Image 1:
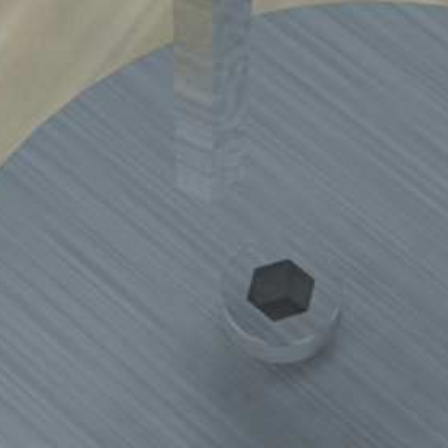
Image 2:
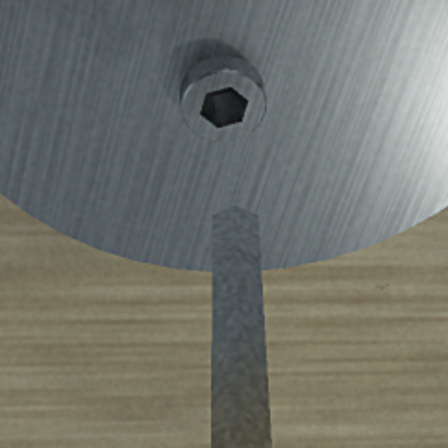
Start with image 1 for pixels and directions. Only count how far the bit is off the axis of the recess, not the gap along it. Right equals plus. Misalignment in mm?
-8.9 mm

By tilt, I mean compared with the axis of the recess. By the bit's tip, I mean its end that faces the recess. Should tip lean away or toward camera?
away

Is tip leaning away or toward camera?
toward

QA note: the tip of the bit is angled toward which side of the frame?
Left

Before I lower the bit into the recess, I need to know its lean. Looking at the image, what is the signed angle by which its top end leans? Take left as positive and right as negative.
-2.8°

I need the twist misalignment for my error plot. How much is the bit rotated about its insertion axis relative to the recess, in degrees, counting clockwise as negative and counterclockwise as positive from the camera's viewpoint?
14.5°

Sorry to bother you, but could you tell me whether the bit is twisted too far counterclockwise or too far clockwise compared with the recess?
Counterclockwise

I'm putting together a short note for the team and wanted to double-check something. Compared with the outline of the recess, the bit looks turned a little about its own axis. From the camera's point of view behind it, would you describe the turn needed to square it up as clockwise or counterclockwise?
Clockwise

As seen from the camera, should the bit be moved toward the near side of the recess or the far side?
near

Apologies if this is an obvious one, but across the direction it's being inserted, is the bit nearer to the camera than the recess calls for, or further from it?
further
